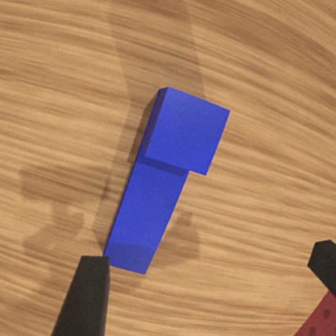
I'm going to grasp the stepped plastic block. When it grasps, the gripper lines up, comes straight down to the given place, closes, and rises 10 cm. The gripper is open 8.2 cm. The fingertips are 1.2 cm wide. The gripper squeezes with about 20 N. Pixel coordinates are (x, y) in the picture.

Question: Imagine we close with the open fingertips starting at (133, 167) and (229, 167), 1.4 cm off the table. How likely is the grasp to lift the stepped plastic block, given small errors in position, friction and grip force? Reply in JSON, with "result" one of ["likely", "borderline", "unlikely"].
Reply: {"result": "borderline"}
